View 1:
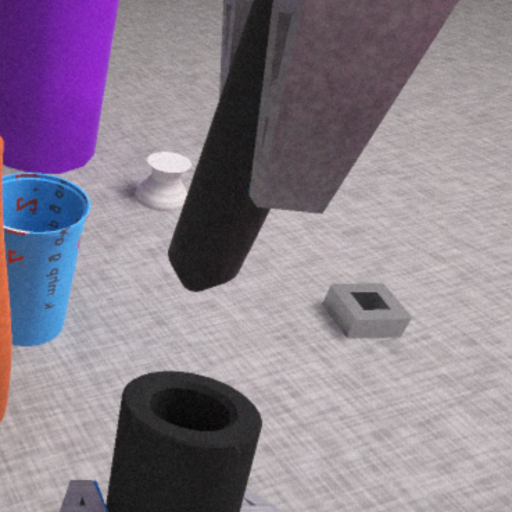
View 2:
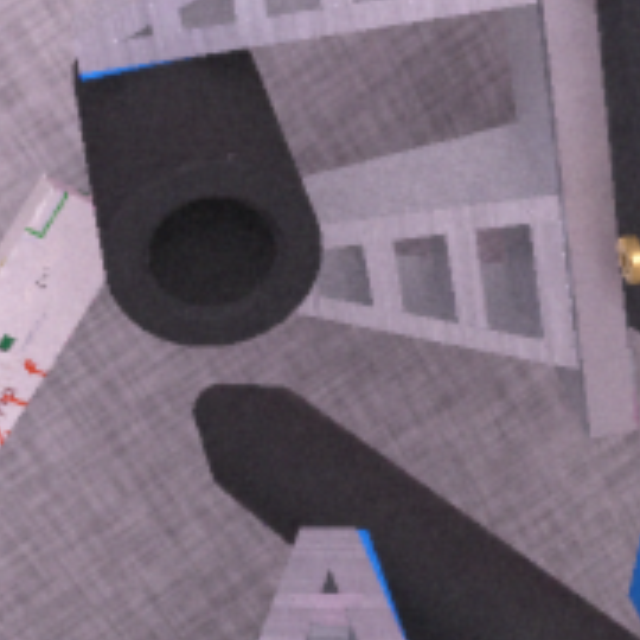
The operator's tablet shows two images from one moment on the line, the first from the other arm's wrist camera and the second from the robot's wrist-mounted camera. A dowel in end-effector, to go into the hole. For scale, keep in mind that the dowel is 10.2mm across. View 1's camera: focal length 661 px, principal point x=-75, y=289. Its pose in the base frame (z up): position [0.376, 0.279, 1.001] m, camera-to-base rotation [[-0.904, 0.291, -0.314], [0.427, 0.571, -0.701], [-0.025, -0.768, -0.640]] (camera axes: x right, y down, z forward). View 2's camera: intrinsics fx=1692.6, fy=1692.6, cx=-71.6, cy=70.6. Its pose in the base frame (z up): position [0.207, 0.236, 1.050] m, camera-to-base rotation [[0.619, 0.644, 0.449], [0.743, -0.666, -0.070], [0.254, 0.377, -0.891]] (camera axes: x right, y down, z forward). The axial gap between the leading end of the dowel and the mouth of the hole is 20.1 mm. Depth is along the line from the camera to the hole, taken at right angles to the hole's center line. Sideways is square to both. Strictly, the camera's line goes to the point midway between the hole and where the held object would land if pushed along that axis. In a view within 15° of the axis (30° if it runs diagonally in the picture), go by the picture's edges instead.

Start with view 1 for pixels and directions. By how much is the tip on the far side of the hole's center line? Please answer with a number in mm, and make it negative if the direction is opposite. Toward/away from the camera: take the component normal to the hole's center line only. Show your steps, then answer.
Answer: View 1: tip at x=194, y=281, hole at x=190, y=404
View 2: tip at x=210, y=403, hole at x=213, y=258
Let g be the gap along the axis, d the offset away from view 1's camera, and s the offset to the right in view 1
s ≈ -2.8 mm
In view 1 it looks 18.4 mm out along the axis: 0.85 g + 0.53 d + 0.01 s = 18.4
In view 2 it looks -3.6 mm across the axis (right is positive): -0.89 d + 0.46 s = -3.6
Solving: g = 20.1 mm, d = 2.6 mm
Answer: 2.6

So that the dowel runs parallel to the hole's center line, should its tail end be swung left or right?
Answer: Left

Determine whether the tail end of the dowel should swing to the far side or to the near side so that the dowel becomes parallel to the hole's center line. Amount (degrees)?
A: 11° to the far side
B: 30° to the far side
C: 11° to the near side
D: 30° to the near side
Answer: B

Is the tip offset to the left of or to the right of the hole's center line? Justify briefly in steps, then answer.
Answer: Tip at x=194, y=281, hole at x=190, y=404
Gap along the axis ≈ 20.1 mm
Pushed straight in, it lands at x=173, y=392
Its miss has a component of 18.7 px left
Scale that way ≈ 6.6 px/mm
Offset = 18.7 / 6.6 = 2.8 mm
Answer: Left
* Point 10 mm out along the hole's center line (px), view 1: x=201, y=350
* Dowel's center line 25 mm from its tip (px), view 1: x=243, y=163
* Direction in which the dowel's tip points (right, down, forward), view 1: [0.09, 0.57, 0.82]
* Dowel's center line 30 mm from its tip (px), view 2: x=474, y=606
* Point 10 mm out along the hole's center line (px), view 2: x=229, y=316
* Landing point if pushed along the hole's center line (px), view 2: x=180, y=278
